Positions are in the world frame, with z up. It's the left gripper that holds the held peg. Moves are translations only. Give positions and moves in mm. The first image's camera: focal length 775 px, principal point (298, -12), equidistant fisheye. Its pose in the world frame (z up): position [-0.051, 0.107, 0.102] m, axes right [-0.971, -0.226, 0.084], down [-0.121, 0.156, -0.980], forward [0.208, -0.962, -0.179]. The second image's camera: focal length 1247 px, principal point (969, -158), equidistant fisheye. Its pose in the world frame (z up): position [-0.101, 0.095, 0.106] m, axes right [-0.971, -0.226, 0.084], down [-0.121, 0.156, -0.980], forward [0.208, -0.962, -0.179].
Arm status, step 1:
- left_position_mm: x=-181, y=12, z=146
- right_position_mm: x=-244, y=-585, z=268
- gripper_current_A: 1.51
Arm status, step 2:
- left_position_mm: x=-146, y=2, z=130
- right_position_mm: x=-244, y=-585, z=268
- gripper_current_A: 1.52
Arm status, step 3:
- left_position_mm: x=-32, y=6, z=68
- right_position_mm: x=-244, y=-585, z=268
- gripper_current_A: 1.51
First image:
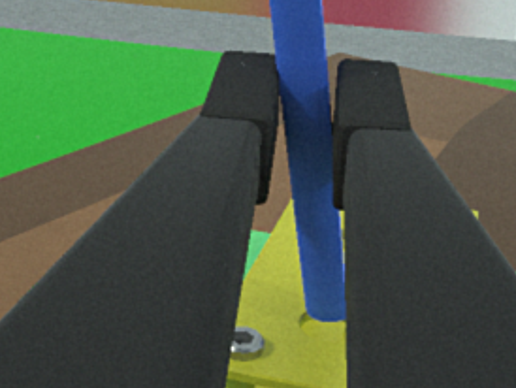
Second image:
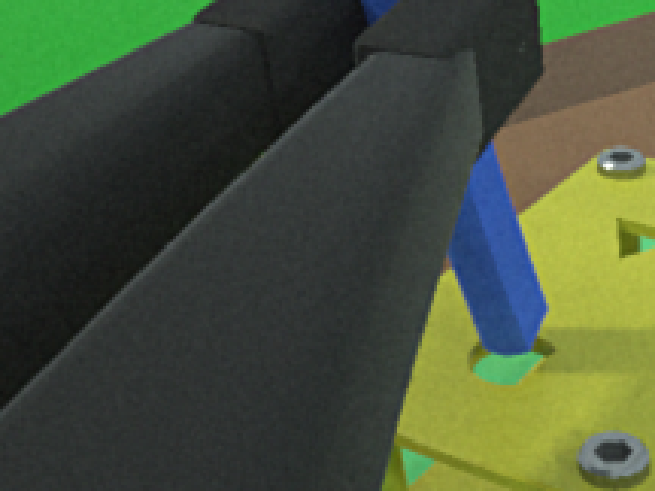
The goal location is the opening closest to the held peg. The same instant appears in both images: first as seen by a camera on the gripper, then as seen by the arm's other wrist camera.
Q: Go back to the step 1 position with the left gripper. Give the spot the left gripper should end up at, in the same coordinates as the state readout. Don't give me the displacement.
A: x=-181, y=12, z=146
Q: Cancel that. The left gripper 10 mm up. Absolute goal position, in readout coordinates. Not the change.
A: x=-32, y=6, z=78
